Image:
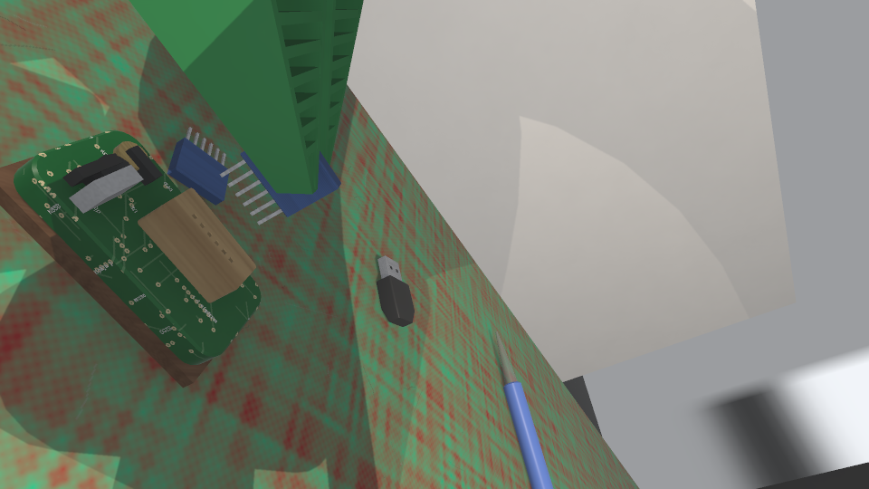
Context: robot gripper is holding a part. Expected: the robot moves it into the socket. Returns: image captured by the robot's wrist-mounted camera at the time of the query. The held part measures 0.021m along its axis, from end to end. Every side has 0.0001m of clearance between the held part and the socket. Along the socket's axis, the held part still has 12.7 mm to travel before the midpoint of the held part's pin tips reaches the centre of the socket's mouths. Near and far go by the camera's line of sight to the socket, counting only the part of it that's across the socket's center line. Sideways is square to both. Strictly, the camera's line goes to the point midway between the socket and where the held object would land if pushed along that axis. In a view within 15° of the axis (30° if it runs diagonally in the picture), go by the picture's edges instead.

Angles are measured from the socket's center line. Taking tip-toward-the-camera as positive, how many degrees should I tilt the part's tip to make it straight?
-5 degrees
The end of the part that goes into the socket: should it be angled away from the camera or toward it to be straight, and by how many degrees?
Away from the camera, 5°
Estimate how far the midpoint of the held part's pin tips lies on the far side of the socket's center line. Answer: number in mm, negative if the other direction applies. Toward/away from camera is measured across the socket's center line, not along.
-0.8
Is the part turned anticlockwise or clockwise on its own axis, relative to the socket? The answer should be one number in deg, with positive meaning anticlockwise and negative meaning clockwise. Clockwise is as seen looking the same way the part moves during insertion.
1
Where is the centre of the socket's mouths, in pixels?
(213, 238)
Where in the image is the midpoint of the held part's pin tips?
(240, 199)
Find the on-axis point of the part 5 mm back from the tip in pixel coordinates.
(258, 189)
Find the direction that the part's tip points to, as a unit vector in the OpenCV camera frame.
[-0.87, 0.44, 0.22]
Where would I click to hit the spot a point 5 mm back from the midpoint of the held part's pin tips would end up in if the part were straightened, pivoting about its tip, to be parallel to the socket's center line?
(257, 189)
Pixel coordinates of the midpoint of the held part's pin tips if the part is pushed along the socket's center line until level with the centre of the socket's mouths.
(199, 224)
